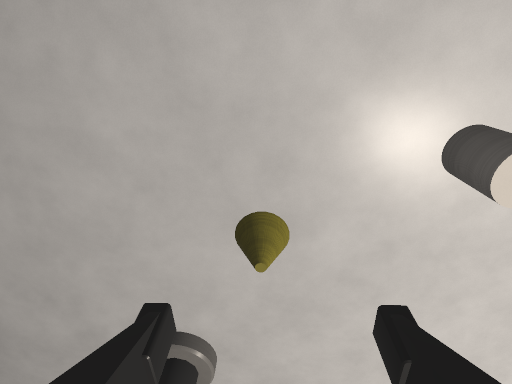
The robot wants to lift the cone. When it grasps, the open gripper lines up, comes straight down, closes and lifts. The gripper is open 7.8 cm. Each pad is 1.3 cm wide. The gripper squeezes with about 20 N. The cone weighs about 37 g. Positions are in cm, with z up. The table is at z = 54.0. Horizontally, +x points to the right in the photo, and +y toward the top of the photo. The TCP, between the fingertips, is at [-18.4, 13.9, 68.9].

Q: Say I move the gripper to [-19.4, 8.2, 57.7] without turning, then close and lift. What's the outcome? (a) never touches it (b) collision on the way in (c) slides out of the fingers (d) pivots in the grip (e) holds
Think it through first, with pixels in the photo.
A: Open fingertips: [211, 255] and [304, 255]
Their height above the table: 3.7 cm
Way in: clear.
The fingers overlap it by 1.0 cm from their tips.
Width at the pads: 1.8 cm
Once gripped, the pads press on it about 25° from head-on.
Weight: about 37 g
Center of mass: [261, 244], 0.3 cm horizontally from the middle of where it's gripped
The pads can hold that.
Answer: e
